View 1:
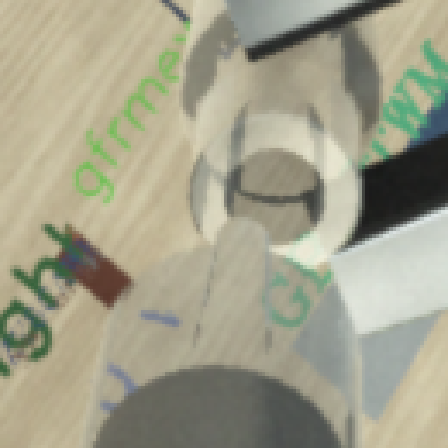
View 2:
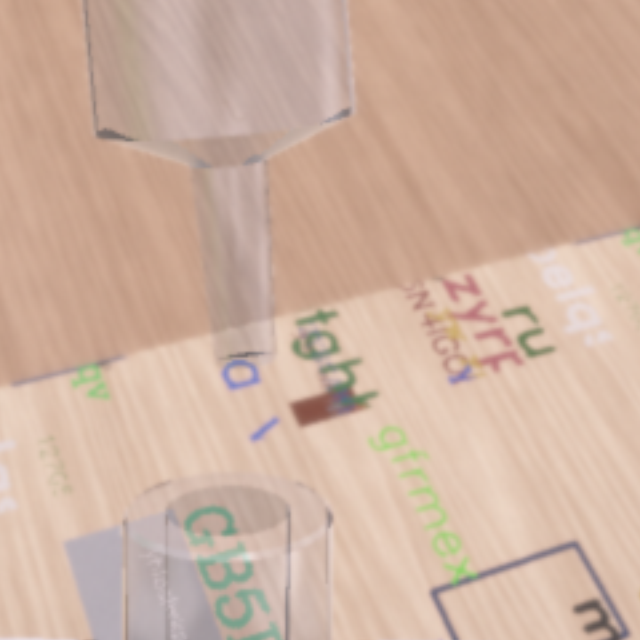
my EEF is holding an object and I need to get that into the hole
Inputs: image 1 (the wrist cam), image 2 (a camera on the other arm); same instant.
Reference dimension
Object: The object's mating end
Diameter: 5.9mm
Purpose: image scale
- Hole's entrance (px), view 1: (275, 197)
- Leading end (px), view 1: (242, 242)
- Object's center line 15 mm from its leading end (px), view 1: (232, 338)
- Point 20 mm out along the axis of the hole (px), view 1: (270, 293)
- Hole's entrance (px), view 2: (228, 510)
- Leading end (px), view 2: (245, 360)
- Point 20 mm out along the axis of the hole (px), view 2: (227, 248)
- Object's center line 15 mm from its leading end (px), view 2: (228, 164)
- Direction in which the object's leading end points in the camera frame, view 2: [0.08, 1.00, 0.04]
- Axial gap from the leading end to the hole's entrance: 11 mm
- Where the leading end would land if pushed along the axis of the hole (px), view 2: (245, 497)
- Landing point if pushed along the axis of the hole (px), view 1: (246, 193)

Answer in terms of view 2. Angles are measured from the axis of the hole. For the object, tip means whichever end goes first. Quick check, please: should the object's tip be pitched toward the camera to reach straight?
No

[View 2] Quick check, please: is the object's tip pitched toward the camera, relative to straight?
Yes

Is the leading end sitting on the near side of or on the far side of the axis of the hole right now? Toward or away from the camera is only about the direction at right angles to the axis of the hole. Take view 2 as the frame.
Far side

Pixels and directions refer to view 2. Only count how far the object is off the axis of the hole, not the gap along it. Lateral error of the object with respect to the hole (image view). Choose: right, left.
Right

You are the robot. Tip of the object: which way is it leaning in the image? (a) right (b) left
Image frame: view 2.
a

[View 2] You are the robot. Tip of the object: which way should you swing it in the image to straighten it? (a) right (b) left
b

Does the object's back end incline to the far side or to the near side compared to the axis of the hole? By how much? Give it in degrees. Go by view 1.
6° to the far side

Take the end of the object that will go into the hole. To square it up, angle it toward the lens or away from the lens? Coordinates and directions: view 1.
Away from the lens
